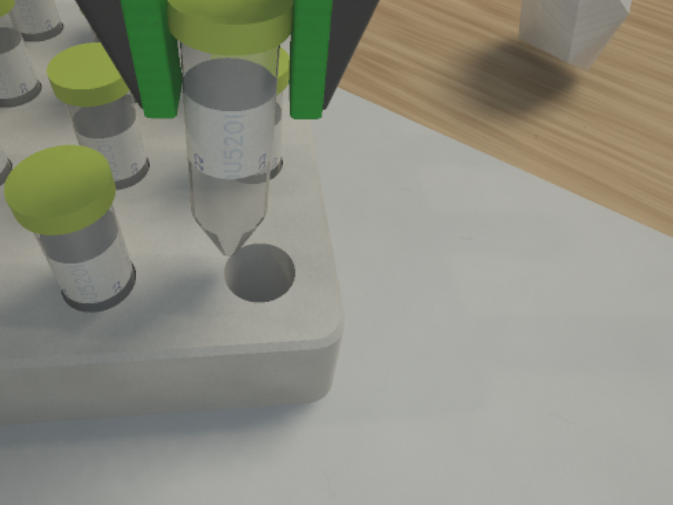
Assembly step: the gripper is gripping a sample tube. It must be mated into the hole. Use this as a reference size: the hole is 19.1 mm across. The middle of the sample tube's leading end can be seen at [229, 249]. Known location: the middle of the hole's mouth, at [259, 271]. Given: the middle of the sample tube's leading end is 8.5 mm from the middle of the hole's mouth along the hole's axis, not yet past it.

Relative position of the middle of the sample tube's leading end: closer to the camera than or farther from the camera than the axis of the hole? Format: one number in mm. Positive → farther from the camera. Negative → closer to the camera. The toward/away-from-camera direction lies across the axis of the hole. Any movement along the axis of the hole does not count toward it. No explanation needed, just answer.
+1.5
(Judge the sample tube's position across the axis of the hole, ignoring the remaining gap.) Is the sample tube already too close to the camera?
No
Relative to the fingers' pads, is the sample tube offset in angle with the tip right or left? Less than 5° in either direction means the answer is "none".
none
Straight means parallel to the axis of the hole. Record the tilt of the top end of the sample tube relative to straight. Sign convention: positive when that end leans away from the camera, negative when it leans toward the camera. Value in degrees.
2°
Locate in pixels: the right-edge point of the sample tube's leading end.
[237, 249]
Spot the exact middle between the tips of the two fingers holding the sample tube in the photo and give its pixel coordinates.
[234, 100]
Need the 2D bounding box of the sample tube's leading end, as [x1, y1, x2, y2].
[220, 242, 237, 256]
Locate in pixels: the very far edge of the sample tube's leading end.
[228, 242]
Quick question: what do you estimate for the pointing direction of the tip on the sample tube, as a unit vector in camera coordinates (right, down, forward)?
[-0.07, 0.70, 0.71]
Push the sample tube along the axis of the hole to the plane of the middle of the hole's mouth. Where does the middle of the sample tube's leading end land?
[230, 268]
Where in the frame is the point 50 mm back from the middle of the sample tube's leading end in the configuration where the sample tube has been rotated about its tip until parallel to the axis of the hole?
[215, 89]
